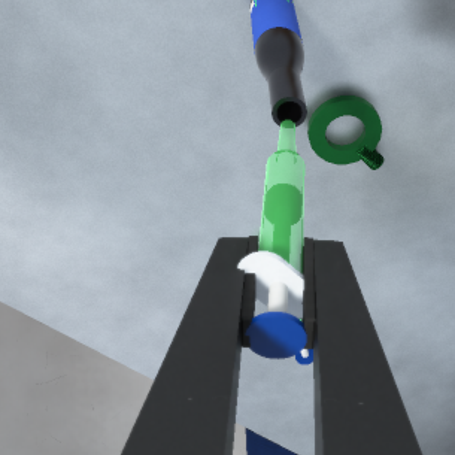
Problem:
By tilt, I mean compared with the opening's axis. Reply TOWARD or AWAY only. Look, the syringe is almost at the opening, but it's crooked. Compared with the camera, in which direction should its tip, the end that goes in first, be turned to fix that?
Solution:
TOWARD
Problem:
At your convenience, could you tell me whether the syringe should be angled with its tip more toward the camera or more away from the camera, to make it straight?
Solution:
Toward
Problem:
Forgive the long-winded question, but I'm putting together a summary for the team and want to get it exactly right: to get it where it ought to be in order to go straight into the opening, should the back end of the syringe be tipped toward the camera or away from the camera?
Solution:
Away
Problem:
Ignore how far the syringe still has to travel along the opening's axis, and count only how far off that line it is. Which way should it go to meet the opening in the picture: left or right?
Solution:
Right
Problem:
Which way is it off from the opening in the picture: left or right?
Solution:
Left
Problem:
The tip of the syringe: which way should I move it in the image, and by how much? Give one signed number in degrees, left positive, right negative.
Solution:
6°
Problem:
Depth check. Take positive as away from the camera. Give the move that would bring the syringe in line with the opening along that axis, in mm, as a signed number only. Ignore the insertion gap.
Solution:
-3.0
